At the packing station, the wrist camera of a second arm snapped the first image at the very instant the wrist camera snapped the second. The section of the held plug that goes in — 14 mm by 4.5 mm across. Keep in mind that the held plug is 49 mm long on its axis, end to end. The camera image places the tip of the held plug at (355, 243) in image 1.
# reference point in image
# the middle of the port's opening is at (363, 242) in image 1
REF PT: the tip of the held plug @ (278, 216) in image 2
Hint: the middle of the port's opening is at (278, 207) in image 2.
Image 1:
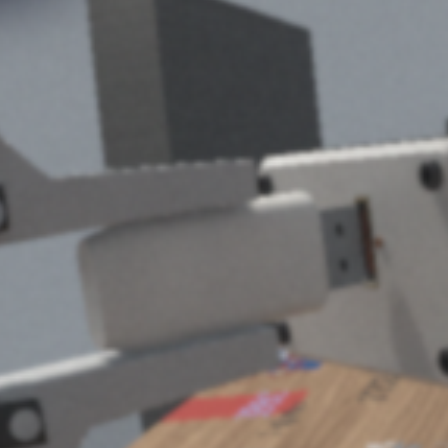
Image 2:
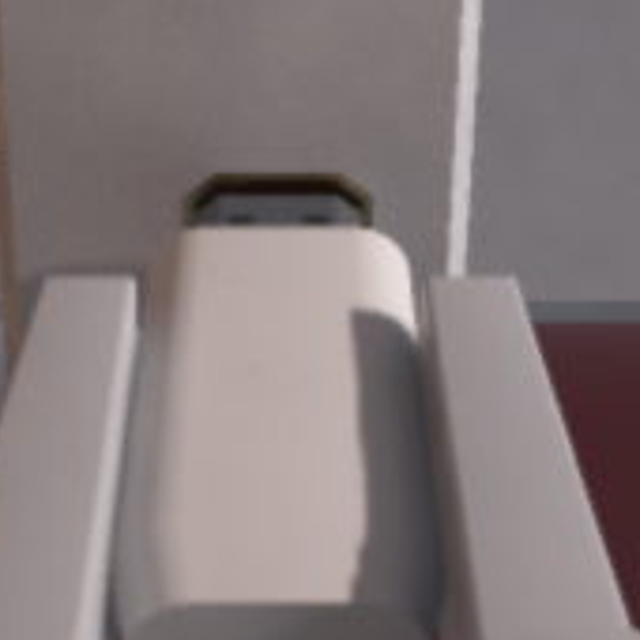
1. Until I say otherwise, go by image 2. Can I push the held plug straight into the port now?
Yes. It's lined up and straight, so slide it straight in.
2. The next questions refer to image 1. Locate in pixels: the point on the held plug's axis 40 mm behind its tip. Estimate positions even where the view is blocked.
(145, 283)
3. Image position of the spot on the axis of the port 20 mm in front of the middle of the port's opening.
(263, 259)
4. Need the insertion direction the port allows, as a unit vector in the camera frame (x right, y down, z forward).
[0.80, -0.21, 0.57]
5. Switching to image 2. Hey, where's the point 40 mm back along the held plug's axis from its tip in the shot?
(278, 544)
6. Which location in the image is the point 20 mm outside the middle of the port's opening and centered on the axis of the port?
(282, 345)
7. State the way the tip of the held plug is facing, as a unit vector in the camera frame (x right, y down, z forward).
[0.00, -0.39, 0.92]
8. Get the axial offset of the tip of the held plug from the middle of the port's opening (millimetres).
1.6 mm
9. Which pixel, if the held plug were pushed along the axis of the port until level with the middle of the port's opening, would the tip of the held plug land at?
(278, 206)
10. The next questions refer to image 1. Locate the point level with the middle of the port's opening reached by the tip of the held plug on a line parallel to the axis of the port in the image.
(363, 242)
